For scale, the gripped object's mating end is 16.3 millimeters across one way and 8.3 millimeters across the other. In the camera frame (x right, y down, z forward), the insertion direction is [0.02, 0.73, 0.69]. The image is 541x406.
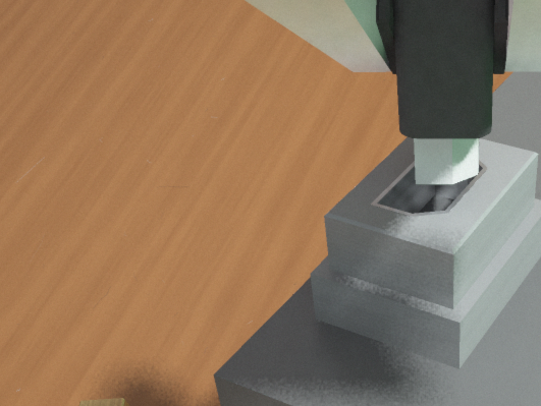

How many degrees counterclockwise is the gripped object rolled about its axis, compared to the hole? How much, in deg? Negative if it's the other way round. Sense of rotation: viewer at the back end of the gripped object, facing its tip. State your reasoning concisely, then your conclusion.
Across its tip, its midline runs from [419, 153] to [478, 153]
Matched to the hole, that would run from [422, 147] to [475, 160]
So it's rolled about 24° counterclockwise
Final answer: 24
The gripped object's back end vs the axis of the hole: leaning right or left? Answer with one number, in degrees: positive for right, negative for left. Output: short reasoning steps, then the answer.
Tip at [449, 153]
20 mm back along its center line: [447, 13]
If it were straight, that would be at [449, 12]
The difference has a component of 2.2 px left
At about 7.99 px/mm, that's 2.2 / 7.99 = 0.3 mm
Its back end leans asin(0.3 / 20) = 1° that way, so its tip points right
Final answer: -1
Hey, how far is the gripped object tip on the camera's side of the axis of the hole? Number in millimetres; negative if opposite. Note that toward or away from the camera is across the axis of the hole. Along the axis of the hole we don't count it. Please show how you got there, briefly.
Tip at [449, 153], hole at [435, 181]
Gap along the axis ≈ 2.4 mm
Pushed straight in, it lands at [449, 168]
Its miss has a component of 12.5 px away from the camera
Scale that way ≈ 3.81 px/mm
Offset = 12.5 / 3.81 = 3.3 mm
Final answer: -3.3
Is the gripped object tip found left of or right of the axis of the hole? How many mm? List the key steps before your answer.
Tip at [449, 153], hole at [435, 181]
Gap along the axis ≈ 2.4 mm
Pushed straight in, it lands at [449, 168]
Its miss has a component of 13.7 px right
Scale that way ≈ 7.11 px/mm
Offset = 13.7 / 7.11 = 1.9 mm
Final answer: right, 1.9 mm
